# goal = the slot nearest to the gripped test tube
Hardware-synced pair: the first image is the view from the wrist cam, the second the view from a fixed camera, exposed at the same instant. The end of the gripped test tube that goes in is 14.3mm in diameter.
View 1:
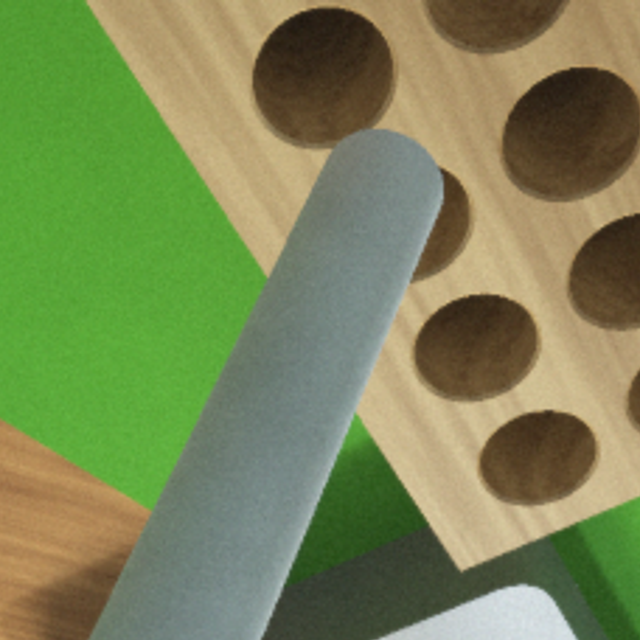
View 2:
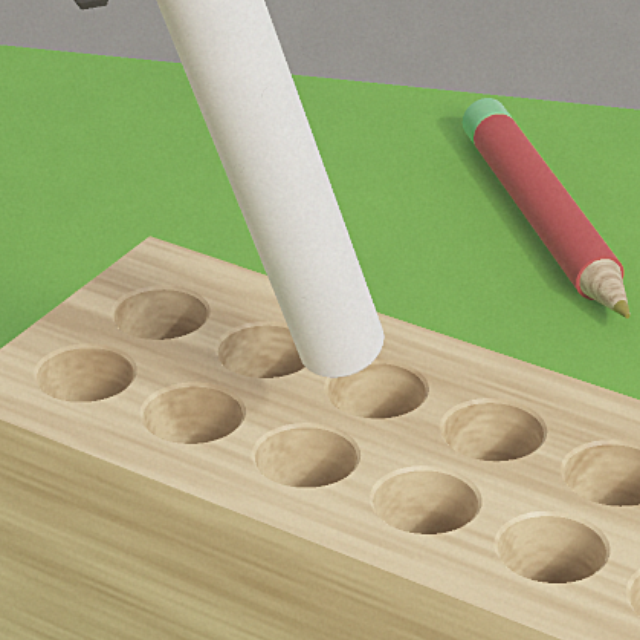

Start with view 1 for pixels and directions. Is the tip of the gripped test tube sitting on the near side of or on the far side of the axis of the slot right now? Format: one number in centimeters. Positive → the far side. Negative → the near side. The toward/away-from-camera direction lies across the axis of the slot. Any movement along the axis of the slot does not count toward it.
0.29

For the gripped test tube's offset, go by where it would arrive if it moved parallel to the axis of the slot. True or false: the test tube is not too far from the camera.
False
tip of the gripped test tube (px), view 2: (343, 348)
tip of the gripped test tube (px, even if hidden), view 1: (384, 180)
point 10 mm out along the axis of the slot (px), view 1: (327, 120)

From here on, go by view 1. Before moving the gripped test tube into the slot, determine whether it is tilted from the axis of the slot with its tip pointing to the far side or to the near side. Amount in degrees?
near side, 0.4 degrees

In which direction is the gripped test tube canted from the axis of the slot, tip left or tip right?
right

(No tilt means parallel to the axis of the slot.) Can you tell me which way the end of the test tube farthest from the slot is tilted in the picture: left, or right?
Left
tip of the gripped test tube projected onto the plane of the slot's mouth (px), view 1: (370, 92)
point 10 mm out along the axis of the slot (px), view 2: (305, 406)
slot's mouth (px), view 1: (322, 79)
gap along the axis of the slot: 2.08 cm
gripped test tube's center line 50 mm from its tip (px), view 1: (253, 468)
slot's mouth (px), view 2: (306, 454)
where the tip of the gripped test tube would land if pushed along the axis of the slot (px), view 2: (342, 450)
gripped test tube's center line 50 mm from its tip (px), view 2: (258, 126)

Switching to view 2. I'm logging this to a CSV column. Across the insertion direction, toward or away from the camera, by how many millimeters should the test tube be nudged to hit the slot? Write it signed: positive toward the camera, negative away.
1.2

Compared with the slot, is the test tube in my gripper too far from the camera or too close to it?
It's too far from the camera.
